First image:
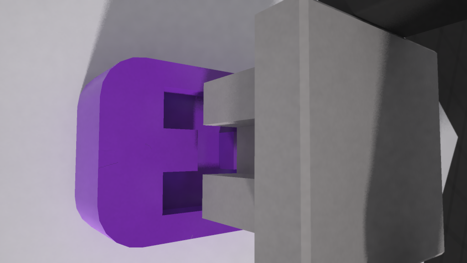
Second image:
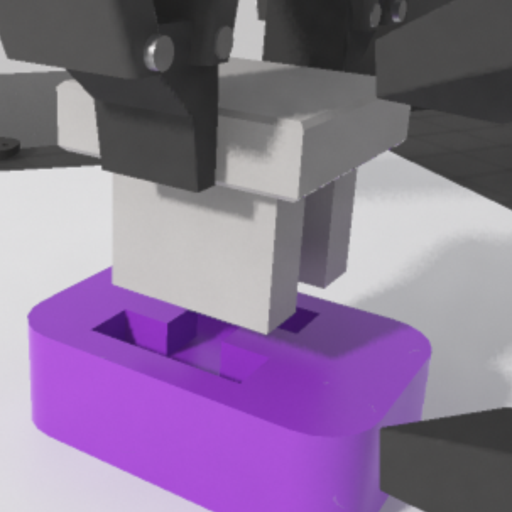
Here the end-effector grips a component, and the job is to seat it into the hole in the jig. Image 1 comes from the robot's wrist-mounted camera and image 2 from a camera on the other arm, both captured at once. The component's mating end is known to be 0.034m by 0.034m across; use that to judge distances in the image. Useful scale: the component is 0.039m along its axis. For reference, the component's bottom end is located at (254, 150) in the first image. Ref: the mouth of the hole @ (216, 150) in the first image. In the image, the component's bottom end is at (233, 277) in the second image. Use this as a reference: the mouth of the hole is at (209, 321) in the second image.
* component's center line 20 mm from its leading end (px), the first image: (309, 149)
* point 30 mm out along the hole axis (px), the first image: (290, 149)
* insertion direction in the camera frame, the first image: [-0.60, 0.05, 0.80]
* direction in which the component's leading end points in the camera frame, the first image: [-0.60, 0.05, 0.80]
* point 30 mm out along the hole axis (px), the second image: (215, 183)
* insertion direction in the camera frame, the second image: [-0.04, 0.94, 0.34]
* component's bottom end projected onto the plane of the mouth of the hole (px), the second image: (230, 328)
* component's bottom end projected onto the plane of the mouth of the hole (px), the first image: (230, 150)

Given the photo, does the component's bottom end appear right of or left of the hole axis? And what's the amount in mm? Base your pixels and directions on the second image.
4.4 mm right

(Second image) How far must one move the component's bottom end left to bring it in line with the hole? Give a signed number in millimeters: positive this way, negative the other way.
4.4

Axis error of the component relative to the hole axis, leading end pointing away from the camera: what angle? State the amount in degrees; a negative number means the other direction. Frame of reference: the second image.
0

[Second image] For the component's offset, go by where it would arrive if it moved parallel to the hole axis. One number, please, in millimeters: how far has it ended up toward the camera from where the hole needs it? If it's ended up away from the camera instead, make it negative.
+2.6 mm

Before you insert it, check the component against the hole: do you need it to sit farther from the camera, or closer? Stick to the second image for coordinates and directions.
Farther

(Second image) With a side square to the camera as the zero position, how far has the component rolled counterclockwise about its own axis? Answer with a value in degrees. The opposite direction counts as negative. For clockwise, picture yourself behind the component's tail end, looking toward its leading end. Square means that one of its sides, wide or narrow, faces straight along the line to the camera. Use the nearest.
-30
